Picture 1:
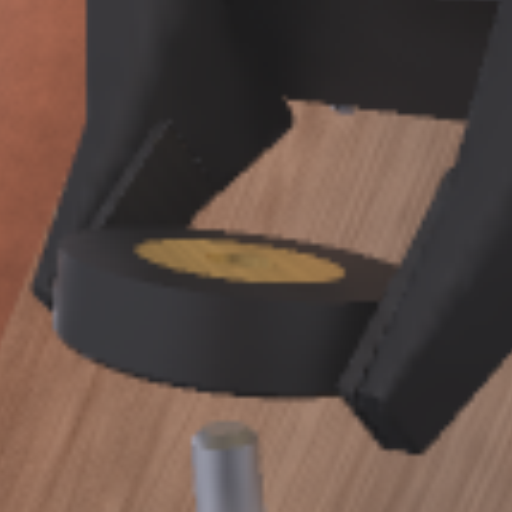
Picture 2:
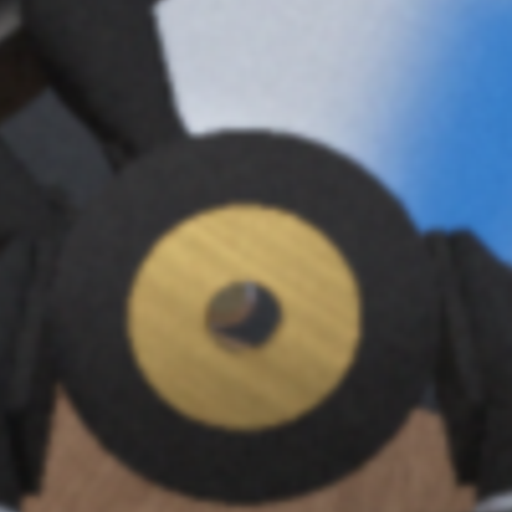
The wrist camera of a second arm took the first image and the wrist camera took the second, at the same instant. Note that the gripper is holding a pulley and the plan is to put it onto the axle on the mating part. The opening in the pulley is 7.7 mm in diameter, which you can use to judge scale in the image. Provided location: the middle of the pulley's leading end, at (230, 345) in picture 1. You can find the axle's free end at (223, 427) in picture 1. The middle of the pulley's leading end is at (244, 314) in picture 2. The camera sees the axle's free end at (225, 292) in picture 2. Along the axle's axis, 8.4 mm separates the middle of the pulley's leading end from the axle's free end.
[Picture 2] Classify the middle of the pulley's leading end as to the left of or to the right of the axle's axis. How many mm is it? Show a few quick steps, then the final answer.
Leading end at (244, 314), axle at (225, 292)
Gap along the axis ≈ 8.4 mm
Pushed straight on, it lands at (233, 318)
Its miss has a component of 7.6 px right
Scale that way ≈ 8.87 px/mm
Offset = 7.6 / 8.87 = 0.9 mm
Final answer: 0.9 mm right
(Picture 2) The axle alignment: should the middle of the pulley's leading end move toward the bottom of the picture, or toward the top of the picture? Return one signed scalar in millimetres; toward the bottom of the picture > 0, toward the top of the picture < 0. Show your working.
Leading end at (244, 314), axle at (225, 292)
Gap along the axis ≈ 8.4 mm
Pushed straight on, it lands at (233, 318)
Its miss has a component of 26.0 px toward the bottom of the picture
Scale that way ≈ 8.62 px/mm
Offset = 26.0 / 8.62 = 3.0 mm
Final answer: -3.0
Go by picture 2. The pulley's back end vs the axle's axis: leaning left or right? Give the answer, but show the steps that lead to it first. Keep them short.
Leading end at (244, 314)
10 mm back along its center line: (244, 318)
If it were straight, that would be at (260, 307)
The difference has a component of 16.2 px left
At about 10.18 px/mm, that's 16.2 / 10.18 = 1.6 mm
Its back end leans asin(1.6 / 10) = 9° that way, so its leading end points right
Final answer: left
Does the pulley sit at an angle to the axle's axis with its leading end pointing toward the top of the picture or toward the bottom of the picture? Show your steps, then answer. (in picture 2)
Leading end at (244, 314)
10 mm back along its center line: (244, 318)
If it were straight, that would be at (260, 307)
The difference has a component of 10.3 px toward the bottom of the picture
At about 9.92 px/mm, that's 10.3 / 9.92 = 1.0 mm
Its back end leans asin(1.0 / 10) = 6° that way, so its leading end points toward the top of the picture
Final answer: up
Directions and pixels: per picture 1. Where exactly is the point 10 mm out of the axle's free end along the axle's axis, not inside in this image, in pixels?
(216, 338)
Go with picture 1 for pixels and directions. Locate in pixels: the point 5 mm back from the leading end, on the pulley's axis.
(235, 301)
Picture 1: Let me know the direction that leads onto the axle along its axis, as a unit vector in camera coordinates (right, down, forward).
[0.08, 1.00, 0.00]
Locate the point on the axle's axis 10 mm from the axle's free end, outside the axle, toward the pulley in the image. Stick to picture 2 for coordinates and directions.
(238, 285)
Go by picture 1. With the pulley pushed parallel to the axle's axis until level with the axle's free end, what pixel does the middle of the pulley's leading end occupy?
(235, 419)
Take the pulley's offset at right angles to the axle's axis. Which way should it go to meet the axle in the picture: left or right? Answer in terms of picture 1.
Left
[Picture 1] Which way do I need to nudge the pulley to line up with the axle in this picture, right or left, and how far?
Left, 1.4 mm
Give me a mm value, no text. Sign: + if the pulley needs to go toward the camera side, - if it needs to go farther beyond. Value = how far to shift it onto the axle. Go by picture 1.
2.8
